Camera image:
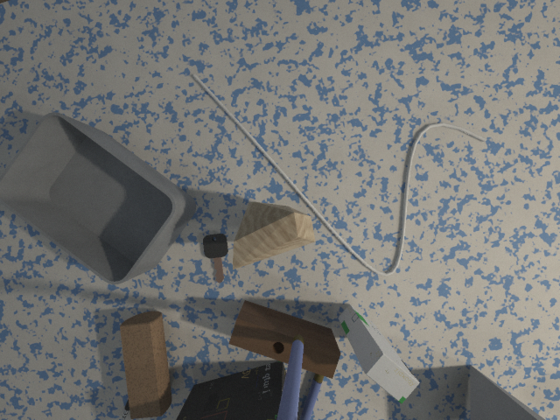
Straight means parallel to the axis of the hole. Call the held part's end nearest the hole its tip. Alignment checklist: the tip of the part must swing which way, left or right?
left
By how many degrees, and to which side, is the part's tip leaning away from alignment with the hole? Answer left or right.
6.8 degrees, right
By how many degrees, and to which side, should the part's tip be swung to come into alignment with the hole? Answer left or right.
6.8 degrees, left
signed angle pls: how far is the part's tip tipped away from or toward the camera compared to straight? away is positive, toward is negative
+9.7°
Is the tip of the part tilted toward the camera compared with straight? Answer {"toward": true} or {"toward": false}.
{"toward": false}
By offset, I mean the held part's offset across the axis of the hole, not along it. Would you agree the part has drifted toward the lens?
Yes
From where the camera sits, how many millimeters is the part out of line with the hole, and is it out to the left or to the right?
17 mm, to the right
